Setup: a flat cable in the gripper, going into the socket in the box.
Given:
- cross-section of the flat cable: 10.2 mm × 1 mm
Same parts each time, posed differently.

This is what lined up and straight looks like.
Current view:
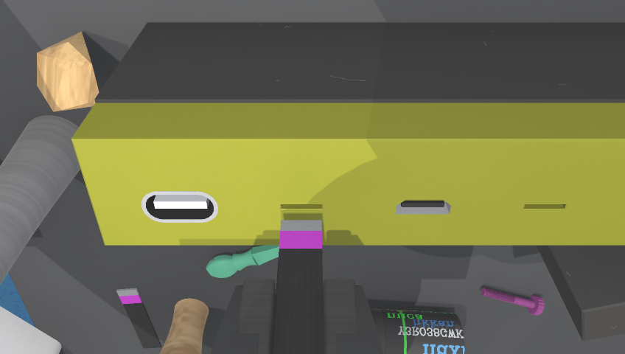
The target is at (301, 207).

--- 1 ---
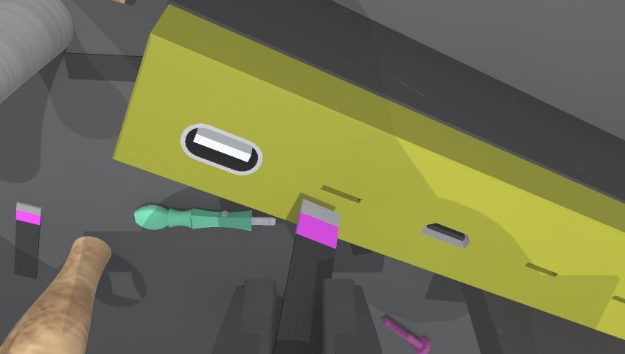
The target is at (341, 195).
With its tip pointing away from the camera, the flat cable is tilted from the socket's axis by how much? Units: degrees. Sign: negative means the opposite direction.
-14
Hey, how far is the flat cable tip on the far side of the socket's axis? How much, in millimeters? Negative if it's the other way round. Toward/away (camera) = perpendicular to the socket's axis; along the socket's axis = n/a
-0.6
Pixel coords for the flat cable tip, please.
(321, 207)
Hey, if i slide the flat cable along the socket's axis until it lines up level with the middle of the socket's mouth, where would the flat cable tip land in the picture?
(320, 194)
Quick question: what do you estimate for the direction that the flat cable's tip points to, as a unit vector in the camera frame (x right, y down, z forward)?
[0.14, -0.76, 0.63]

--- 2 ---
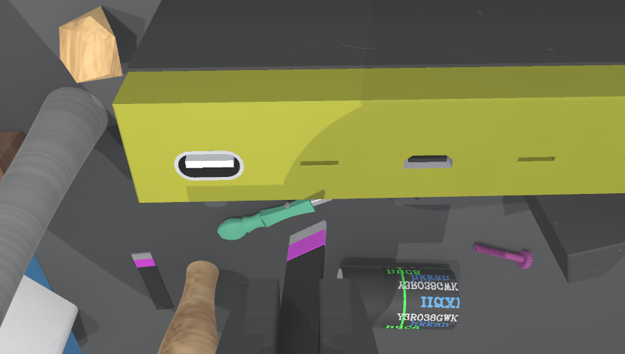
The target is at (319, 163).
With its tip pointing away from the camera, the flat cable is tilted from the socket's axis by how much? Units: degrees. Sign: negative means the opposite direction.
9
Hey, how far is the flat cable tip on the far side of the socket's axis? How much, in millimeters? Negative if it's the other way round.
1.6
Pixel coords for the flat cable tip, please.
(308, 229)
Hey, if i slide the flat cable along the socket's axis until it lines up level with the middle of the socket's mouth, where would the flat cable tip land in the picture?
(306, 168)
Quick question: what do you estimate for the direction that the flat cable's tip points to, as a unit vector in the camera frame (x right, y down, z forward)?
[0.05, -0.50, 0.86]

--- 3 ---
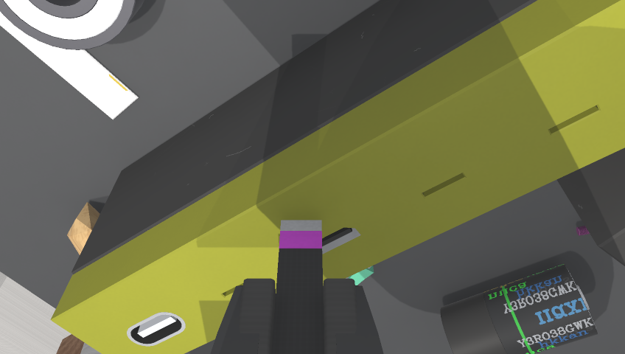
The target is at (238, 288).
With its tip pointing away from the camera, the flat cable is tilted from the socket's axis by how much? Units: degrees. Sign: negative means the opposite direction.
0
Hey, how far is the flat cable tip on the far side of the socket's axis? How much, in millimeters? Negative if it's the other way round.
-26.8
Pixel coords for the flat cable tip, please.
(301, 221)
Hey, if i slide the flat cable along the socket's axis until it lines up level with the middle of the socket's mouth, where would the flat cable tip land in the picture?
(301, 221)
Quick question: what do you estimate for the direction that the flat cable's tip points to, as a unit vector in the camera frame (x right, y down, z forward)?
[0.00, -0.59, 0.81]

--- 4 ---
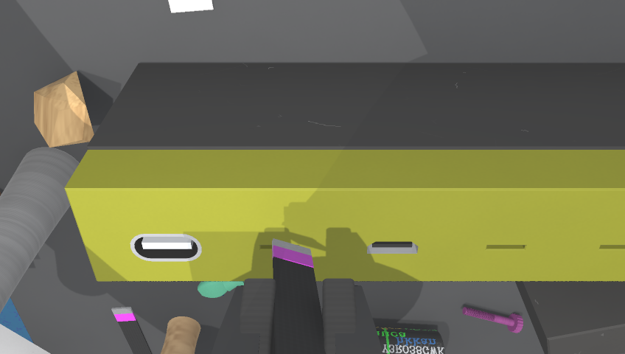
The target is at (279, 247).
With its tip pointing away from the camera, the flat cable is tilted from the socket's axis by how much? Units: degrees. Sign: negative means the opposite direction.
19
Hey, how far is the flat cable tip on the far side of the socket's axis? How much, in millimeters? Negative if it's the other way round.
-8.7
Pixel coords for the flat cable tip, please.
(291, 245)
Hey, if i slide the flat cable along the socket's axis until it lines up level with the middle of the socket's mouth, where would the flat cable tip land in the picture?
(292, 225)
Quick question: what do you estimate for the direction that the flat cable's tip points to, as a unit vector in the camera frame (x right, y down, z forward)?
[-0.08, -0.31, 0.95]

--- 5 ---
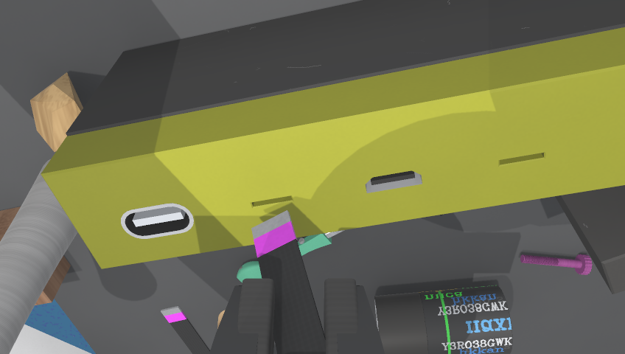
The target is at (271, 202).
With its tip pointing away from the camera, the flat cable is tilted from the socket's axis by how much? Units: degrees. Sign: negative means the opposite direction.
-1
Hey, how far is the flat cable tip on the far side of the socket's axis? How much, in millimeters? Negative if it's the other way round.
0.1
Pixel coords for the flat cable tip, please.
(270, 220)
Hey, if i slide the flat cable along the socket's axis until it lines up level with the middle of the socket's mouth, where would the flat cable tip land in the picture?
(271, 202)
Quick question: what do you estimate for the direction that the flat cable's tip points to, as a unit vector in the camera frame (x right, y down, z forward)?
[-0.23, -0.61, 0.76]

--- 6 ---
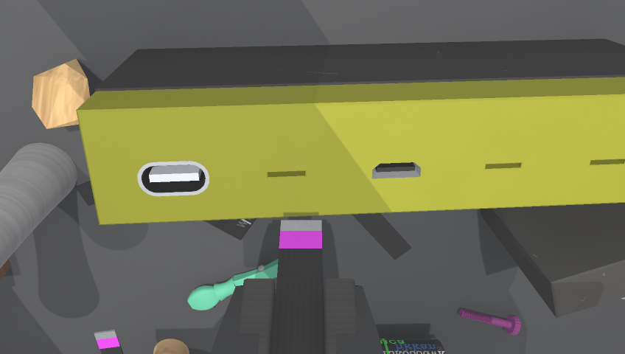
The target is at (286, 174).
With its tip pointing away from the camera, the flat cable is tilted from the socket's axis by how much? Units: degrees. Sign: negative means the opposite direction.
-11
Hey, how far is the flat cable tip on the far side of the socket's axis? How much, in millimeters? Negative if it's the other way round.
3.6
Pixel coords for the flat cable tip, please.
(301, 221)
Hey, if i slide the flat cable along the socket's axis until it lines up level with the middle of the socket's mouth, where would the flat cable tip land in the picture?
(297, 184)
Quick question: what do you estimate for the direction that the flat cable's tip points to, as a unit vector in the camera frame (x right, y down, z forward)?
[0.00, -0.59, 0.81]

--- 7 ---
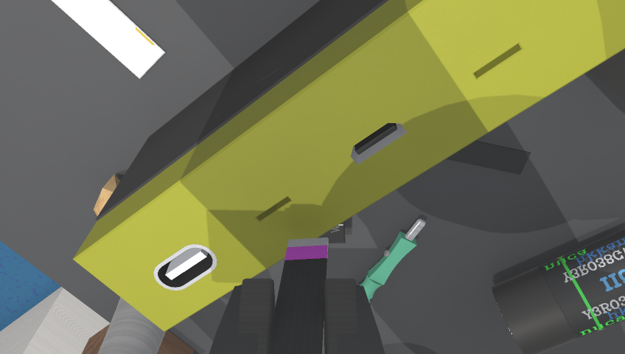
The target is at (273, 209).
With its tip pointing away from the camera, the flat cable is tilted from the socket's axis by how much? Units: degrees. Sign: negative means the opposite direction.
8
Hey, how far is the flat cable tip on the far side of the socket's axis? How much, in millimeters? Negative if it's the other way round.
6.8
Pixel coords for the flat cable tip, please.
(308, 240)
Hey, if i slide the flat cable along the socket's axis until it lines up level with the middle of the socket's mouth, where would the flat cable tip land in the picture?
(308, 234)
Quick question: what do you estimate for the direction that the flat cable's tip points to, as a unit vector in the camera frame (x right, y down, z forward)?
[0.05, -0.37, 0.93]
